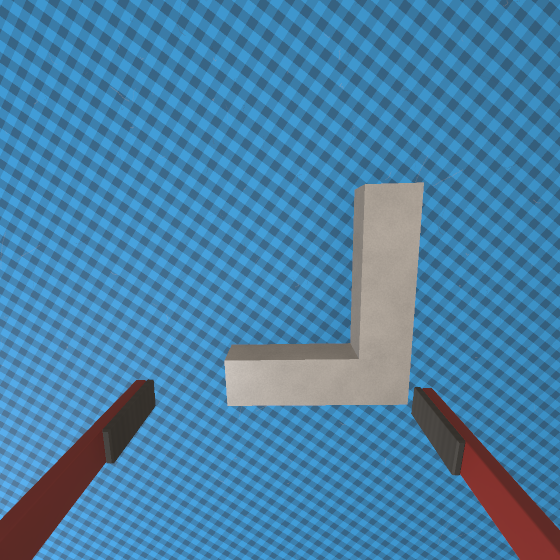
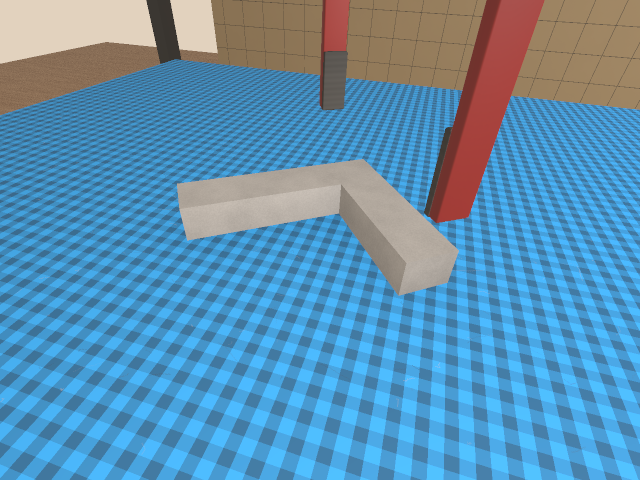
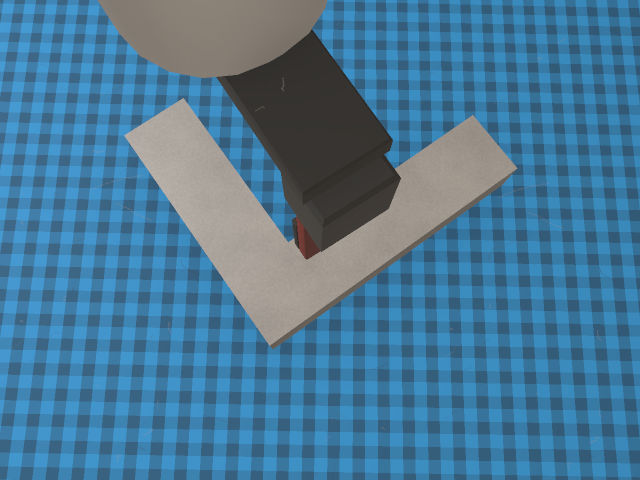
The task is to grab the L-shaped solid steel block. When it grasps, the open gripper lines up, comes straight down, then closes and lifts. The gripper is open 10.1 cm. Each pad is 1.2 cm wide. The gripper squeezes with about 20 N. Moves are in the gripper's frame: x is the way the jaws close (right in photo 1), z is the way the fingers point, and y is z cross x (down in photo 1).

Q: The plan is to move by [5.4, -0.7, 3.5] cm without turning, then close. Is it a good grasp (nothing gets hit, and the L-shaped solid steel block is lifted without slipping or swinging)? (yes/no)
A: no
